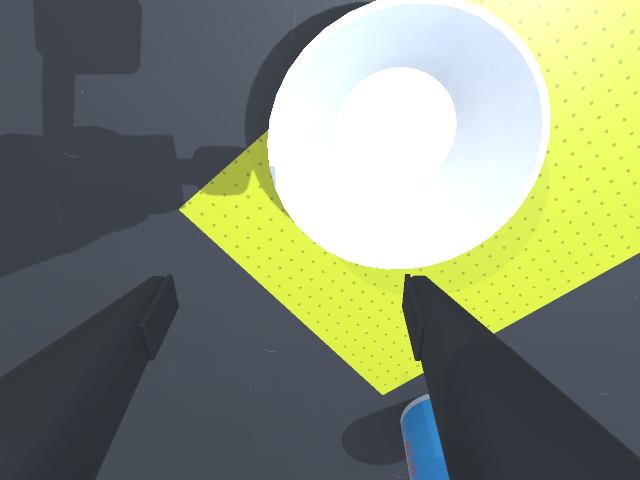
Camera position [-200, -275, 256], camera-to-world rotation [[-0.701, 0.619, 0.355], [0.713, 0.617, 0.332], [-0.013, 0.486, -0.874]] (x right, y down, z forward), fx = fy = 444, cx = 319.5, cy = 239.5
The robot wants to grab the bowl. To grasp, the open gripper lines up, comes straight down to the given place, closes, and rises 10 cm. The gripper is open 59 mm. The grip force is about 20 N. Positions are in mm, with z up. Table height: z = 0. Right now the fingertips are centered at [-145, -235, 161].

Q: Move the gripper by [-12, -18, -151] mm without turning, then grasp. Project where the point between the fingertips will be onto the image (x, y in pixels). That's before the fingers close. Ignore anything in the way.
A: [299, 92]

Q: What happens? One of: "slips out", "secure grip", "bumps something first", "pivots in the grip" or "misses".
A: pivots in the grip
